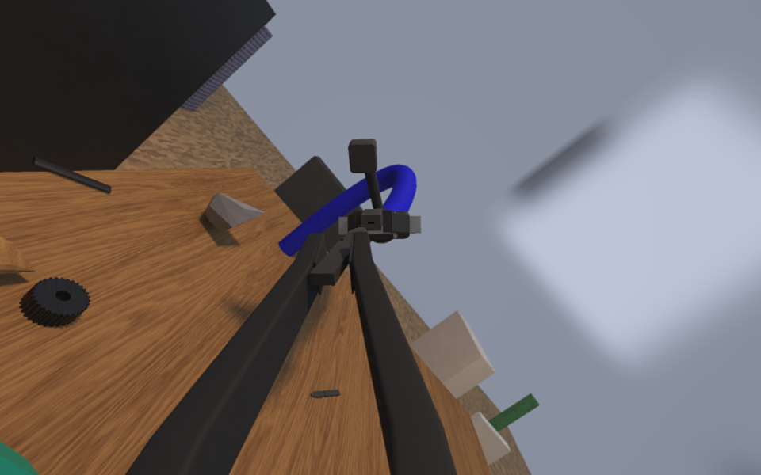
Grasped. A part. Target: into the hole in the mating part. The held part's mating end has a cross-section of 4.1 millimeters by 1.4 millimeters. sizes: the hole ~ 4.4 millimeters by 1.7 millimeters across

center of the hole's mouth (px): (371, 222)
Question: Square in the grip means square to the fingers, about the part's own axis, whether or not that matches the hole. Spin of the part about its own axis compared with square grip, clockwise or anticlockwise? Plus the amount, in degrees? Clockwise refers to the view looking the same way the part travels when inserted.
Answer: Unclear from this view: probably between 12 deg clockwise and 28 deg anticlockwise. I'd look again from closer, or from another side.
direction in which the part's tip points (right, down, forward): [0.12, -0.26, 0.96]
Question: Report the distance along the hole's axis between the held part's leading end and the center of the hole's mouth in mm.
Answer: Hard to tell when looking along the axis: roughly 16 to 39 mm. A look from the side would help.
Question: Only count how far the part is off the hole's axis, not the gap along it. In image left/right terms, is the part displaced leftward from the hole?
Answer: Yes
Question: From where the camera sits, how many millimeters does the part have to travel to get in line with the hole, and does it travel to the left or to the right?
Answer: 3.3 mm, to the right
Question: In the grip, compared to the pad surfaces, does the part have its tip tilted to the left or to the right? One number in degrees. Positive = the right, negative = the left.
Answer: 8
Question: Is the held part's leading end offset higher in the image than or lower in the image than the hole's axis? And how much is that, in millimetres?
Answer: higher, 2.5 mm
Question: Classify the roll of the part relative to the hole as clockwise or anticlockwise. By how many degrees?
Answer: Hard to tell from this view: somewhere between 18 deg clockwise and 22 deg anticlockwise. I'd look again from closer, or from another side.
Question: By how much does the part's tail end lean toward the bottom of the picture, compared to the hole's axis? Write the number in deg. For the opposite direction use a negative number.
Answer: 1
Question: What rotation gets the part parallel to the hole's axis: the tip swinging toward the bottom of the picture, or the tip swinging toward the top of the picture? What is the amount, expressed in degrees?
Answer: down, 1 deg
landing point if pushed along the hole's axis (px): (366, 219)
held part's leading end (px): (361, 228)
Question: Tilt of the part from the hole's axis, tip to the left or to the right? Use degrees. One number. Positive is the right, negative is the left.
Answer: 4
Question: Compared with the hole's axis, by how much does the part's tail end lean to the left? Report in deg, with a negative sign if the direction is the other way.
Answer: 4
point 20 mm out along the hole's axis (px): (368, 229)
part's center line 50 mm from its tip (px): (340, 255)
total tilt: 5 deg
